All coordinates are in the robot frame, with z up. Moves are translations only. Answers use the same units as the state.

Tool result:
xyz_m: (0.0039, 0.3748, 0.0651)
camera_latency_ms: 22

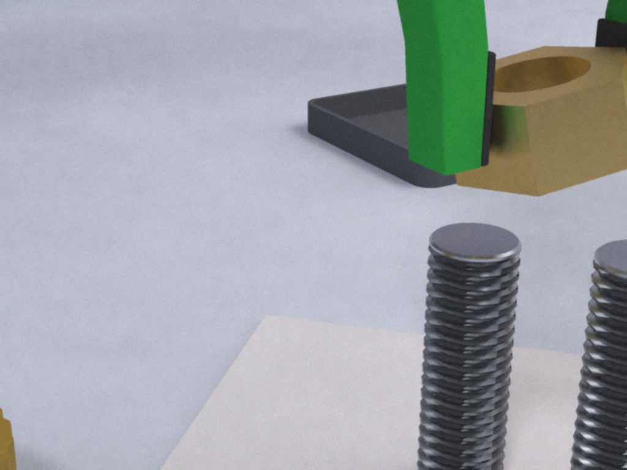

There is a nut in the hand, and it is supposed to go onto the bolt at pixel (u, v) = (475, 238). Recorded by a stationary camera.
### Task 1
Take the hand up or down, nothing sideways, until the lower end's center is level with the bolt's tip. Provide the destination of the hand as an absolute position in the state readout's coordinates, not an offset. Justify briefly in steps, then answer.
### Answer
Now at (0.0039, 0.3748, 0.0651)
Move by (0.0000, 0.0000, -0.0229)
x: 0.0039 + 0.0000 = 0.0039
y: 0.3748 + 0.0000 = 0.3748
z: 0.0651 - 0.0229 = 0.0422
=> (0.0039, 0.3748, 0.0422)
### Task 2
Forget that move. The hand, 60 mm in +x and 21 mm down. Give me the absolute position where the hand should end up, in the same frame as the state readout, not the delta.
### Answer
(0.0639, 0.3748, 0.0441)
